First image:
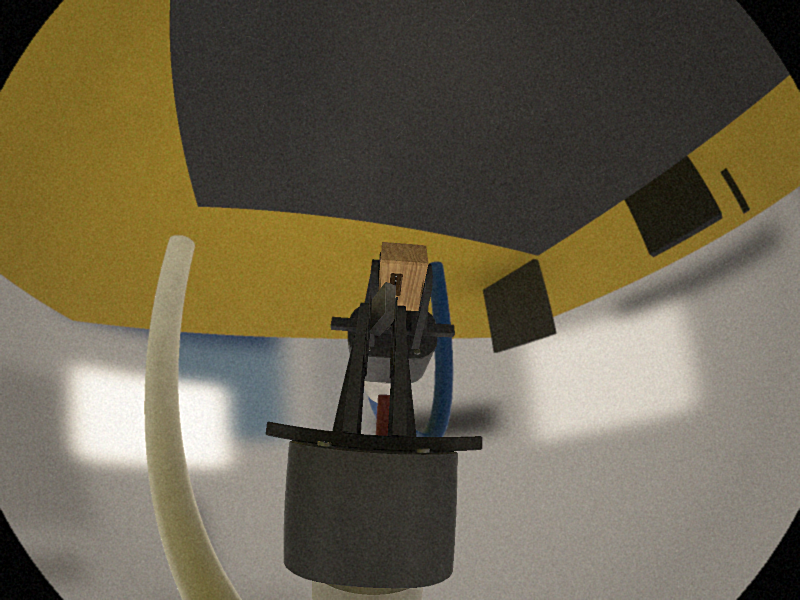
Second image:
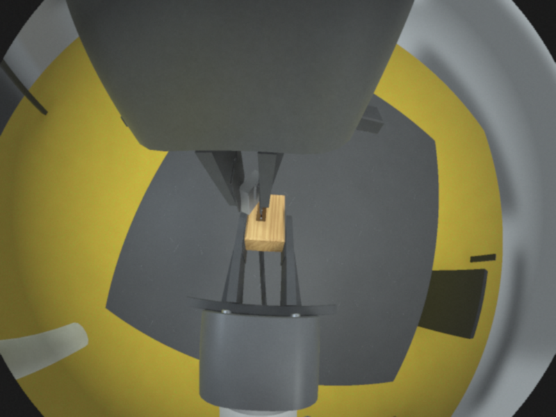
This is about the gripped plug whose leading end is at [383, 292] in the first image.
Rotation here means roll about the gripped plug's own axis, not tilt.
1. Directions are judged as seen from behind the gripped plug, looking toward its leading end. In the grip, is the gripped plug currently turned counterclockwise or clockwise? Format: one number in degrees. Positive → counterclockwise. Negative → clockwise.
-25
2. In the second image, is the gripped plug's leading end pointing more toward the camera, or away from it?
Away
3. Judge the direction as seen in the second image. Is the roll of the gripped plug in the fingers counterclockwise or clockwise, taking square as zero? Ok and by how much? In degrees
Clockwise, 25 degrees
